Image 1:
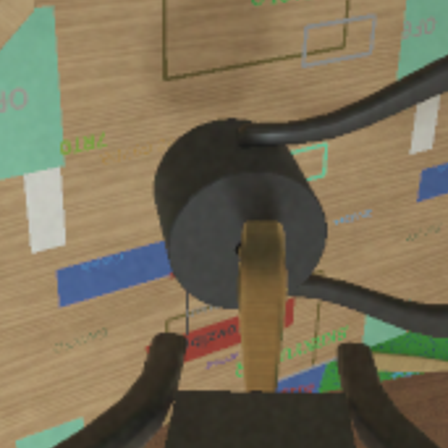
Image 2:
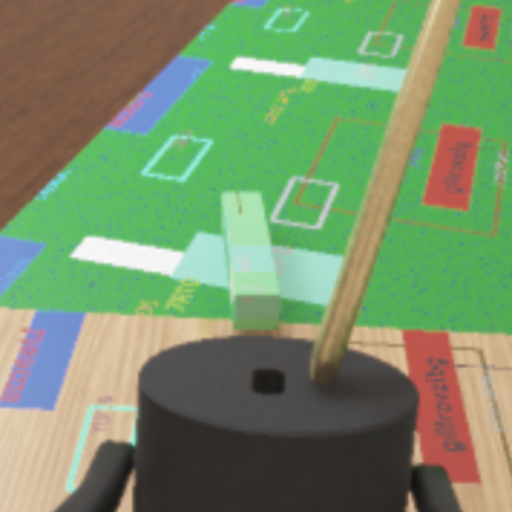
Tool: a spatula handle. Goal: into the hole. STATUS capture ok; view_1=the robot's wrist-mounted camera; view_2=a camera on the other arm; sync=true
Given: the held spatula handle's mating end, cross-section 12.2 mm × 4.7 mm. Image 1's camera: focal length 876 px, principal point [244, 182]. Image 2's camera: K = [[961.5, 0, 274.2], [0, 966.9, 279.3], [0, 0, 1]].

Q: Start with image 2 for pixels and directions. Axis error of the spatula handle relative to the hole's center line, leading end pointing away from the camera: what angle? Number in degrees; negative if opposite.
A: -14

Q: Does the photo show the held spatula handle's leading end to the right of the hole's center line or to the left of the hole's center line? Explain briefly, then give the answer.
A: Leading end at [318, 381], hole at [268, 381]
Gap along the axis ≈ 1.1 mm
Pushed straight in, it lands at [318, 387]
Its miss has a component of 50.3 px to the right
Scale that way ≈ 5.74 px/mm
Offset = 50.3 / 5.74 = 8.8 mm
So: right

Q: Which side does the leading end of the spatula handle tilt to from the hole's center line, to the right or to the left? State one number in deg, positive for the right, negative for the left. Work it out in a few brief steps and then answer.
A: Leading end at [318, 381]
50 mm back along its center line: [410, 106]
If it were straight, that would be at [345, 86]
The difference has a component of 71.7 px to the right
At about 5.99 px/mm, that's 71.7 / 5.99 = 12.0 mm
Its back end leans asin(12.0 / 50) = 14° that way, so its leading end points to the left
So: -14

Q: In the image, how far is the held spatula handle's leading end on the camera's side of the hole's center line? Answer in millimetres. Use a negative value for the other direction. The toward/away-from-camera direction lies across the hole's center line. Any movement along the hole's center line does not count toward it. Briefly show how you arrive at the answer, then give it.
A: Image 2: leading end at [318, 381], hole at [268, 381]
Image 1: leading end at [262, 225], hole at [256, 248]
Let g be the gap along the axis, d the offset away from image 2's camera, and s the offset to the right in image 2
s ≈ 8.8 mm
In image 2 it looks 0.6 mm out along the axis: 0.94 g + 0.34 d - 0.01 s = 0.6
In image 1 it looks 4.3 mm across the axis (right is positive): -0.92 d + 0.39 s = 4.3
Solving: g = 1.1 mm, d = -0.9 mm
So: 0.9
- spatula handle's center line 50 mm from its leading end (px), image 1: [262, 282]
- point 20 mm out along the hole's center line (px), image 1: [271, 285]
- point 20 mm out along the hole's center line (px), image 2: [276, 269]
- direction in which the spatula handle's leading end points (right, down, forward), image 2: [-0.32, 0.95, 0.00]
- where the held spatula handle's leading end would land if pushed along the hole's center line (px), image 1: [262, 223]

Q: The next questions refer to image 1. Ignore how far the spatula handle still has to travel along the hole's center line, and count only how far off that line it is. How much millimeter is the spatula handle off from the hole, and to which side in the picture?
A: 4.4 mm to the right

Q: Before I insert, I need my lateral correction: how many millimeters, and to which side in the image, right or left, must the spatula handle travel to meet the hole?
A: 4.4 mm, left
